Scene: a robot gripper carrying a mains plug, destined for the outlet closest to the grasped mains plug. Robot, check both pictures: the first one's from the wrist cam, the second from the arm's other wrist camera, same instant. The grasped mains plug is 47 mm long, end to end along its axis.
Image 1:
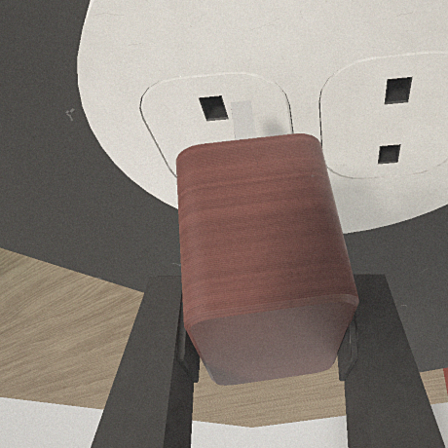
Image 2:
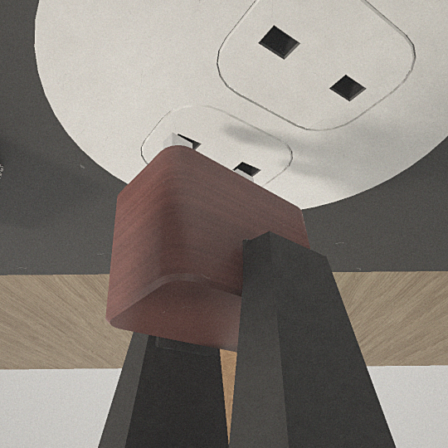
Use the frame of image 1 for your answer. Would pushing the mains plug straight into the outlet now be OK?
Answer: Not yet. Swing the mains plug's tail end 7.3 degrees left, pivoting on its tip. Roll it 6.8 degrees counterclockwise, as seen from its tail end. Move the mains plug 4.8 mm left and 7.5 mm away from the camera. Then push it straight in.
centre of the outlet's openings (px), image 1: (224, 140)
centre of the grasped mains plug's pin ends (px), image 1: (244, 146)
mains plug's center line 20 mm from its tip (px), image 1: (255, 222)
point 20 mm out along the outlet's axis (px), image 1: (220, 210)
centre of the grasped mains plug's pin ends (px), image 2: (210, 159)
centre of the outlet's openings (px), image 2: (217, 157)
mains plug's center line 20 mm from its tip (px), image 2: (215, 219)
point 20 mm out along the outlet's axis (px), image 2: (216, 215)
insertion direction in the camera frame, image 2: [-0.01, -0.88, 0.48]
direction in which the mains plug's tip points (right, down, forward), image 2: [-0.08, -0.82, 0.57]
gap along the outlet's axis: 7.5 mm
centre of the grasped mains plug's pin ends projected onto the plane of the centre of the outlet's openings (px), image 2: (211, 138)
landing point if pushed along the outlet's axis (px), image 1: (245, 120)
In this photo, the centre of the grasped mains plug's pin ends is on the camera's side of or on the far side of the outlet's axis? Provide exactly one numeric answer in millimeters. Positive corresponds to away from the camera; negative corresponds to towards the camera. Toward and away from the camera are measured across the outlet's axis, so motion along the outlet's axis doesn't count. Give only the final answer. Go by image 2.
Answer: -8.7
